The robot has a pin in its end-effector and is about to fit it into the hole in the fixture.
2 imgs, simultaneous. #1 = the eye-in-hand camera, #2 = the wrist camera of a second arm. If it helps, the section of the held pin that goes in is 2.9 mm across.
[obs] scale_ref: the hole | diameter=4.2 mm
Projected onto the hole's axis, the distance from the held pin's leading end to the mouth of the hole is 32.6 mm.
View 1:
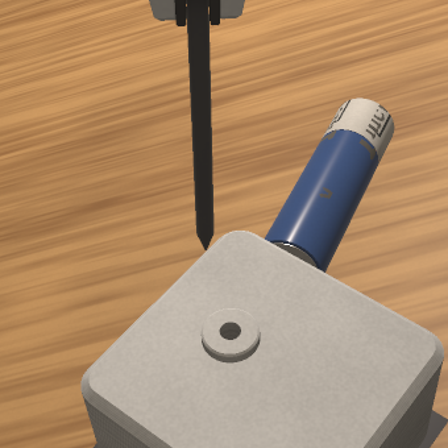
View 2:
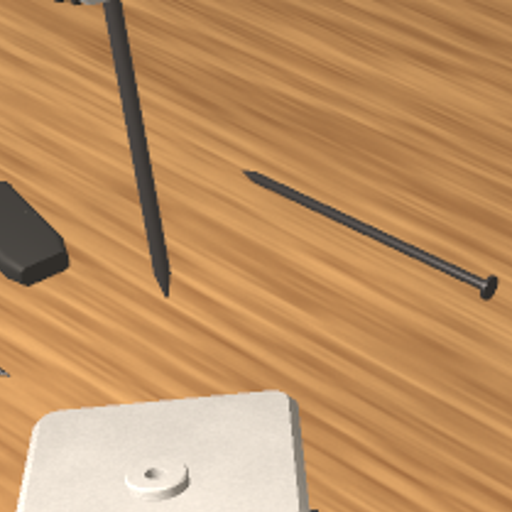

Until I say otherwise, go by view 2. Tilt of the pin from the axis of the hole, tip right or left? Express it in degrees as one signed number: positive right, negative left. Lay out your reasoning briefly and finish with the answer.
Tip at (166,298)
30 mm back along its center line: (133,120)
If it were straight, that would be at (138,121)
The difference has a component of 4.6 px left
At about 6.4 px/mm, that's 4.6 / 6.4 = 0.7 mm
Its rear end leans asin(0.7 / 30) = 1° that way, so its tip points right
So: 1
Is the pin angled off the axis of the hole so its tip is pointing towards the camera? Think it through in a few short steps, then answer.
If it were straight, the pin would be seen about 67° from end-on
It's seen about 69° from end-on
Its rear end leans 69 - 67 = 2° away from the camera, so its tip points towards the camera
So: yes
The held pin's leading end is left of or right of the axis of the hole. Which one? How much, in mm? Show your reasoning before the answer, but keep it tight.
Tip at (166,298), hole at (156,473)
Gap along the axis ≈ 32.6 mm
Pushed straight in, it lands at (193,464)
Its miss has a component of 38.2 px right
Scale that way ≈ 5.59 px/mm
Offset = 38.2 / 5.59 = 6.8 mm
So: right, 6.8 mm
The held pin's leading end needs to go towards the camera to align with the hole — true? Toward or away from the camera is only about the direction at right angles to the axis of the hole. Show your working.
View 2: tip at (166,298), hole at (156,473)
View 1: tip at (205,249), hole at (230,330)
Let g be the gap along the axis, d the offset away from view 2's camera, and s the offset to the right in view 2
s ≈ 6.8 mm
In view 2 it looks 29.0 mm out along the axis: 0.87 g + 0.49 d - 0.01 s = 29.0
In view 1 it looks -3.0 mm across the axis (right is positive): 0.81 d - 0.59 s = -3.0
Solving: g = 32.7 mm, d = 1.2 mm
So: yes
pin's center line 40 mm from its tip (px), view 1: (199,56)
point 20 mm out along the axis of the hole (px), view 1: (225,266)
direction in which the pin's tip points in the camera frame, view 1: [0.02, 0.67, 0.74]
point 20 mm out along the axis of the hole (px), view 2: (138,373)
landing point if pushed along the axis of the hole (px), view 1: (216,359)
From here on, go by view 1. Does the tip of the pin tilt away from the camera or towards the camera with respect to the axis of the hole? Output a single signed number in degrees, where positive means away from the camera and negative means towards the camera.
0
